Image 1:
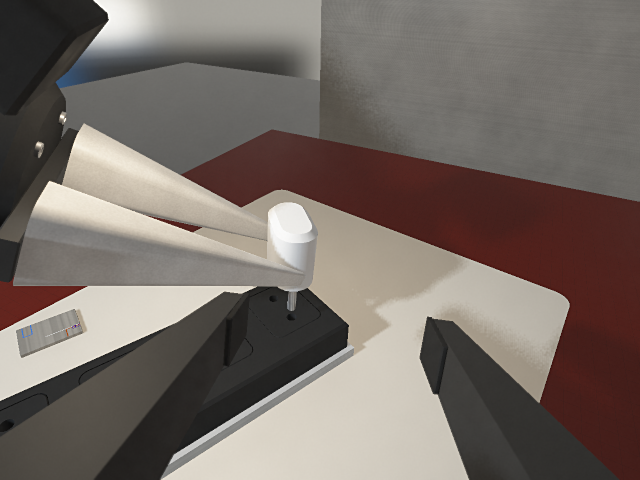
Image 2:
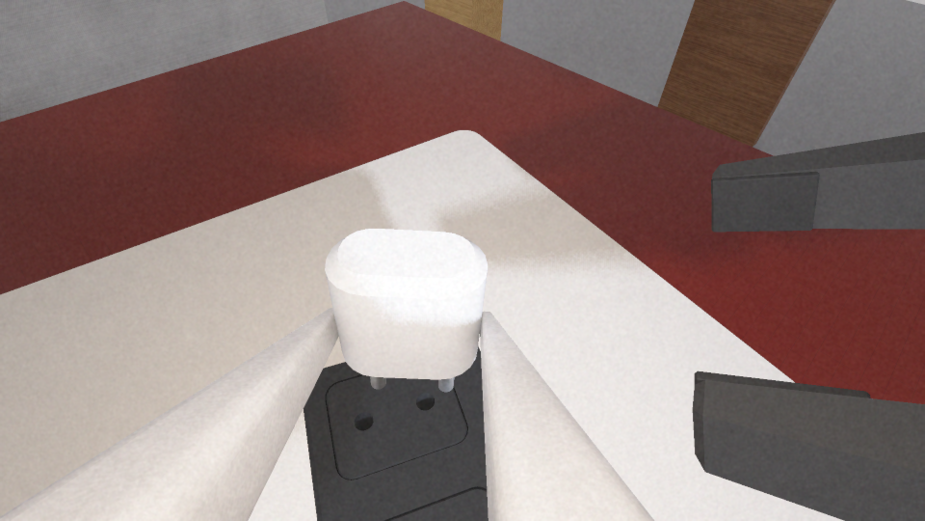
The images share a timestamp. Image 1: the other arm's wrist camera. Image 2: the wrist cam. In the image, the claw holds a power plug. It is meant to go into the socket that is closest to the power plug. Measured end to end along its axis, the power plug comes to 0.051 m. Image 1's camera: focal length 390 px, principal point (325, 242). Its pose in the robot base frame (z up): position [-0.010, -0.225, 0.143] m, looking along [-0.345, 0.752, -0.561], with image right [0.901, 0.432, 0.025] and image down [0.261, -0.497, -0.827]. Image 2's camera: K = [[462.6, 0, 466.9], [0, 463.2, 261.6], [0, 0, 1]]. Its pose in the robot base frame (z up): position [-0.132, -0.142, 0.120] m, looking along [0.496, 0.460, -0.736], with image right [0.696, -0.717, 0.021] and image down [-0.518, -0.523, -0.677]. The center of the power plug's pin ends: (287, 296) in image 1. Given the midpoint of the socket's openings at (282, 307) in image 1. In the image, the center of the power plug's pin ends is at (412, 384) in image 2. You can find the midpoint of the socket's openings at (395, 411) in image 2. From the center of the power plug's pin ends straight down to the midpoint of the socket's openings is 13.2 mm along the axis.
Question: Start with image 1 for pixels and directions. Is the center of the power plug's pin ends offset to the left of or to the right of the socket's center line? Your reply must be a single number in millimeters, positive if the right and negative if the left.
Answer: +3.0

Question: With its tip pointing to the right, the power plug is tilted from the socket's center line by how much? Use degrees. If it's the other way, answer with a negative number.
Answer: -5

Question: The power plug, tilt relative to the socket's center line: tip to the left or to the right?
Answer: Left

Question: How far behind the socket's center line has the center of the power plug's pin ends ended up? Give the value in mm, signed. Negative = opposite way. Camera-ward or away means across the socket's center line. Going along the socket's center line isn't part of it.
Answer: -5.5

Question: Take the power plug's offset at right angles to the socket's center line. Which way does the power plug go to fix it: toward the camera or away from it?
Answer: Away from the camera, 5.5 mm.

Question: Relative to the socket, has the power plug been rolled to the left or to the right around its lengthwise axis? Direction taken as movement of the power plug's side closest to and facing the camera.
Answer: Left

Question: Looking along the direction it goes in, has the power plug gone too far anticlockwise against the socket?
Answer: No

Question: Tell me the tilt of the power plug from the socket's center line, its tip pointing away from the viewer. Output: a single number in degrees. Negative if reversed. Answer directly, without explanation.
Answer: +1

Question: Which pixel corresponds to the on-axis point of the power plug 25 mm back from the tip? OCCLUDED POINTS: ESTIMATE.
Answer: (289, 260)

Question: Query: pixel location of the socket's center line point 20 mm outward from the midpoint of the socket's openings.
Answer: (281, 280)

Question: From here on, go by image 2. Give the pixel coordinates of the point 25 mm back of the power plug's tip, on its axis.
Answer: (410, 329)

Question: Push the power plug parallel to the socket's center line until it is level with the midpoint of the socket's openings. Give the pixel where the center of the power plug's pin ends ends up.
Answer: (415, 405)

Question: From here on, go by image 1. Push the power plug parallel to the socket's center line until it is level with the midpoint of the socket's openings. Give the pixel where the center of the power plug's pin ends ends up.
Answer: (288, 313)
